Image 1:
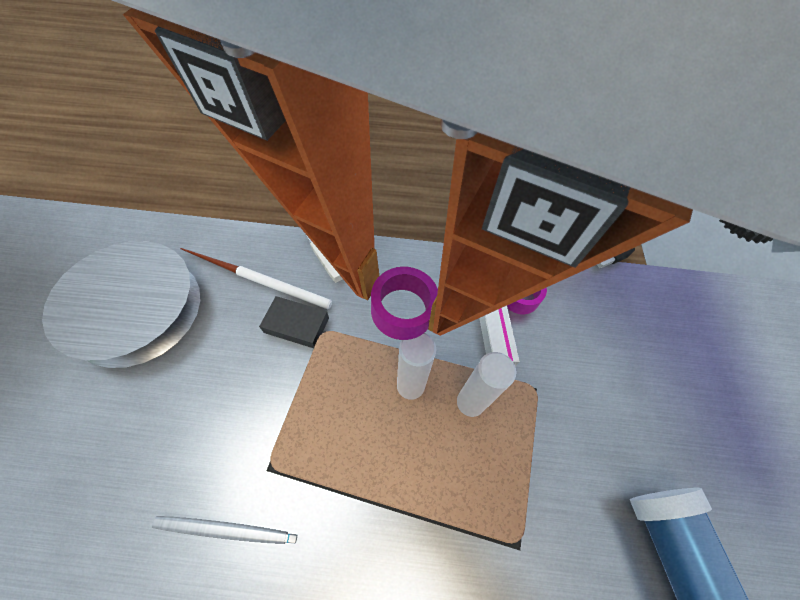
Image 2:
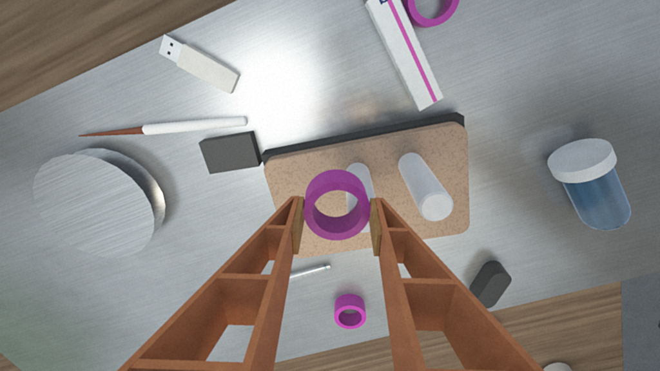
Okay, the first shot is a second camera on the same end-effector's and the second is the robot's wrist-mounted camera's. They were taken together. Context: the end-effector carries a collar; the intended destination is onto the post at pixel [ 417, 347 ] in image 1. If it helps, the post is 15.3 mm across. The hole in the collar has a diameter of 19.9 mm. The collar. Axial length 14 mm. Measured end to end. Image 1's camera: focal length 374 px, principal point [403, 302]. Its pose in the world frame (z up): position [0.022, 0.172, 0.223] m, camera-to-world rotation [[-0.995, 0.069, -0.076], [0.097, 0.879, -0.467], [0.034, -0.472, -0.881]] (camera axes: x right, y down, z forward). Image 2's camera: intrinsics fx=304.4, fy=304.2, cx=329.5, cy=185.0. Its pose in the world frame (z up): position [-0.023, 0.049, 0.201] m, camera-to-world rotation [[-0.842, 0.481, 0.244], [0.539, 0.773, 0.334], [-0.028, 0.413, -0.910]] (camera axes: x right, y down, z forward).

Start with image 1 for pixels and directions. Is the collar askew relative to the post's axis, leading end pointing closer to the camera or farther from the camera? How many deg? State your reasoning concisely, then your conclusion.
Leading end at [402, 310]
10 mm back along its center line: [404, 299]
If it were straight, that would be at [403, 299]
The difference has a component of 0.5 px closer to the camera
At about 2.17 px/mm, that's 0.5 / 2.17 = 0.2 mm
Its rear end leans asin(0.2 / 10) = 1° that way, so its leading end points farther from the camera
=> farther, 1 degree
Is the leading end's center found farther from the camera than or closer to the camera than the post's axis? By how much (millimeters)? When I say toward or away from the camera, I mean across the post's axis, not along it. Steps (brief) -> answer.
Image 1: leading end at [402, 310], post at [417, 347]
Image 2: leading end at [335, 197], post at [363, 219]
Let g be the gap along the axis, d the offset away from image 1's camera, and s the offset to the right in image 1
s ≈ -8.2 mm
In image 1 it looks 14.3 mm out along the axis: 0.37 g + 0.93 d + 0.07 s = 14.3
In image 2 it looks -11.4 mm out along the axis: 0.52 g - 0.84 d - 0.16 s = -11.4
Solving: g = 0.8 mm, d = 15.7 mm
=> farther, 15.7 mm
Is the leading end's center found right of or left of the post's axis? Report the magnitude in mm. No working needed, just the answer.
left, 8.2 mm
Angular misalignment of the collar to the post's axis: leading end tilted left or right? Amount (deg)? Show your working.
Leading end at [402, 310]
10 mm back along its center line: [404, 299]
If it were straight, that would be at [403, 299]
The difference has a component of 1.3 px right
At about 2.47 px/mm, that's 1.3 / 2.47 = 0.5 mm
Its rear end leans asin(0.5 / 10) = 3° that way, so its leading end points left
=> left, 3 degrees
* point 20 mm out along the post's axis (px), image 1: [421, 327]
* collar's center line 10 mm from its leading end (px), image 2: [336, 208]
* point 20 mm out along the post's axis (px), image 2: [367, 245]
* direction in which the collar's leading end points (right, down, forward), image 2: [-0.03, -0.42, 0.91]
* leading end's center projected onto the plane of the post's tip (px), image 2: [335, 196]
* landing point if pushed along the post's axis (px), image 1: [402, 311]
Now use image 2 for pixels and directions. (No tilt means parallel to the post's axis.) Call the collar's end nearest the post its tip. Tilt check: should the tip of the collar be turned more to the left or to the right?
right
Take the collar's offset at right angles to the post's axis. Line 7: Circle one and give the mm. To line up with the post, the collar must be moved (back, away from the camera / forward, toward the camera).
Back, away from the camera, 12.9 mm
